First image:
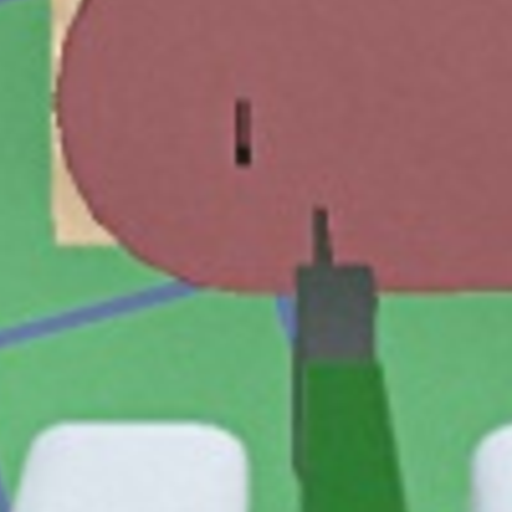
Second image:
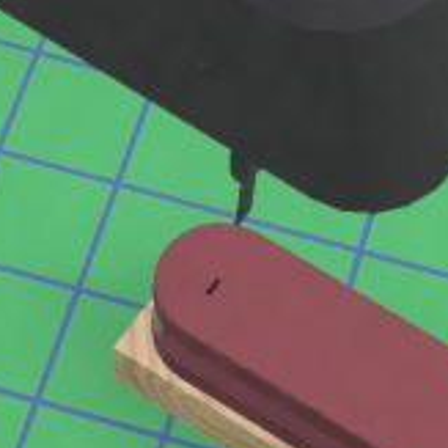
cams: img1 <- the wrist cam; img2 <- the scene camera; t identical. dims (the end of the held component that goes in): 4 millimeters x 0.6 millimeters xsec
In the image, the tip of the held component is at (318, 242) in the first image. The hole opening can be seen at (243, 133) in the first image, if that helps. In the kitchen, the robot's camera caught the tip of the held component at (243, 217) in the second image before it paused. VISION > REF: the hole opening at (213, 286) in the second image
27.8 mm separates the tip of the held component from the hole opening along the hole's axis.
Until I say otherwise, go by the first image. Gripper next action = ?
Shift the held component 4.2 mm left. Then push it straight in.
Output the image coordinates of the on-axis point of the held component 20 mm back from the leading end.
(332, 359)
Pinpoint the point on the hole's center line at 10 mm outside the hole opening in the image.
(241, 169)
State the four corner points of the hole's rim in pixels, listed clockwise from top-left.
(236, 100), (250, 100), (250, 166), (236, 166)
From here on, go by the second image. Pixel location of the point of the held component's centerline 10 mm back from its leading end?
(247, 185)
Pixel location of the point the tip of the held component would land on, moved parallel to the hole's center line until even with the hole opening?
(233, 296)
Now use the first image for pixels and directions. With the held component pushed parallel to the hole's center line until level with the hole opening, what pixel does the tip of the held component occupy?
(310, 128)
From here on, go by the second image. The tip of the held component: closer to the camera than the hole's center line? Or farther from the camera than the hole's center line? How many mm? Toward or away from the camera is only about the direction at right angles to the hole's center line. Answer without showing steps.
1.7 mm closer
